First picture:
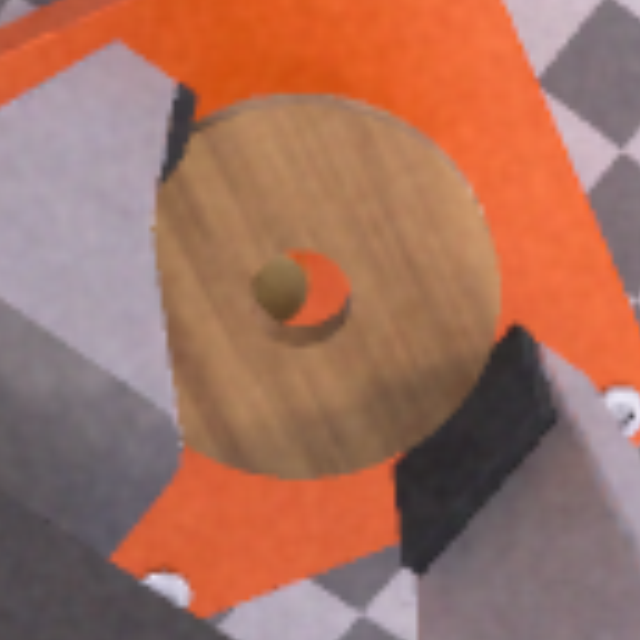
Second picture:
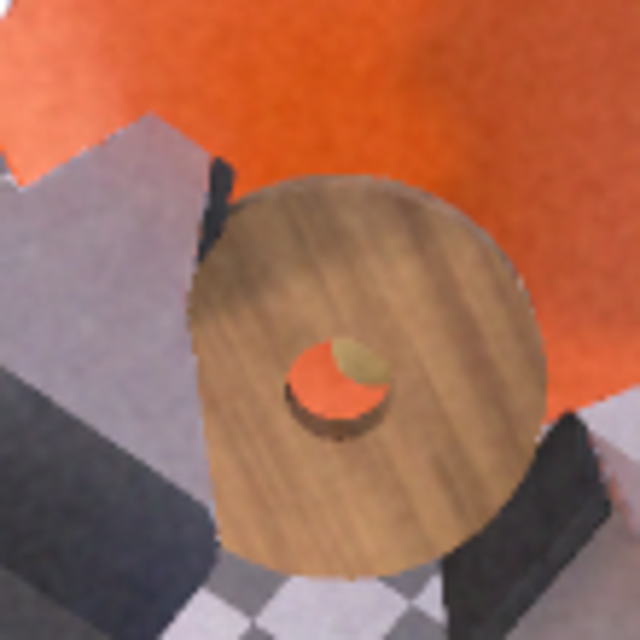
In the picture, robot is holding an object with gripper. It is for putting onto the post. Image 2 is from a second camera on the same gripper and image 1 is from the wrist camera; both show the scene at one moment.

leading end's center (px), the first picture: (300,279)
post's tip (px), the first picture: (267,288)
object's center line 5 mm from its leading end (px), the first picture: (300,299)
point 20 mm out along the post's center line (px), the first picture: (265,375)
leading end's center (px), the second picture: (339,370)
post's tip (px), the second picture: (374,346)
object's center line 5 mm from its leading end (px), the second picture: (339,390)
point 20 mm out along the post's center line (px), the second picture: (374,428)
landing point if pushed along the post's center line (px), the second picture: (339,363)
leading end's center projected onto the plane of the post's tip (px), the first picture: (300,272)
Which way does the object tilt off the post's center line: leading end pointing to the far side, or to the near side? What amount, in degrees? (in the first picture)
far side, 1 degree
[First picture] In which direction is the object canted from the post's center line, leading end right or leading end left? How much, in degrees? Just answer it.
right, 1 degree
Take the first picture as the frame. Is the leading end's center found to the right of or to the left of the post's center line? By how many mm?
right, 3.0 mm
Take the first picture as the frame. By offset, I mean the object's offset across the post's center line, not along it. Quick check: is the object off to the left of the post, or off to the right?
It's off to the right.
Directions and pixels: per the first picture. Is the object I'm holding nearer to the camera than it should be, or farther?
It's nearer than it should be.
